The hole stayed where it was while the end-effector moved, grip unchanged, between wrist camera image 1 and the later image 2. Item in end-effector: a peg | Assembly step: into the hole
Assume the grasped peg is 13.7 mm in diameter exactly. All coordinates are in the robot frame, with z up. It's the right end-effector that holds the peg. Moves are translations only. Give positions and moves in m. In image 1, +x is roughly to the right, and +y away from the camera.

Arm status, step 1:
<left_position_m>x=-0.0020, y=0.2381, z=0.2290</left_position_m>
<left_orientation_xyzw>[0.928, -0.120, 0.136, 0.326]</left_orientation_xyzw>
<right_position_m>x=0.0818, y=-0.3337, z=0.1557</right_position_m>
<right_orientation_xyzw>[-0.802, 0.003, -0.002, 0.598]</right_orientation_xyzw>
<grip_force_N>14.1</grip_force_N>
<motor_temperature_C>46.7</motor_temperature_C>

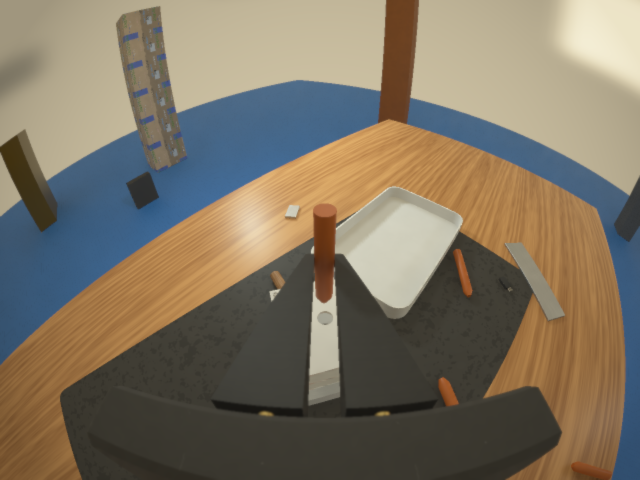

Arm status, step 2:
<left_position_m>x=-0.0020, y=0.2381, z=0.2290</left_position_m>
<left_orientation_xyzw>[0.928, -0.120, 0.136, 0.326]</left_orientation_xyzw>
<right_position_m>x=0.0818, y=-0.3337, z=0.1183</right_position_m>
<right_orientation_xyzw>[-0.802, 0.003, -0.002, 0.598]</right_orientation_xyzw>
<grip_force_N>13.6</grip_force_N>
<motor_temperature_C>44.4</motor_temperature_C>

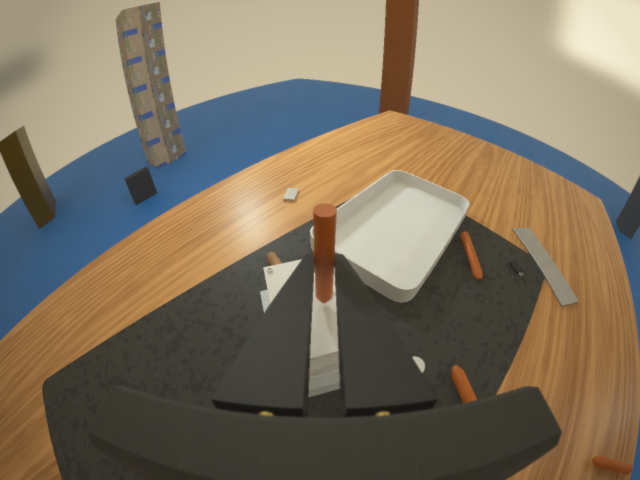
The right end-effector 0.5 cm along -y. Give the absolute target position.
x=0.0818, y=-0.3387, z=0.1183
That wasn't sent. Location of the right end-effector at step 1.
x=0.0818, y=-0.3337, z=0.1557
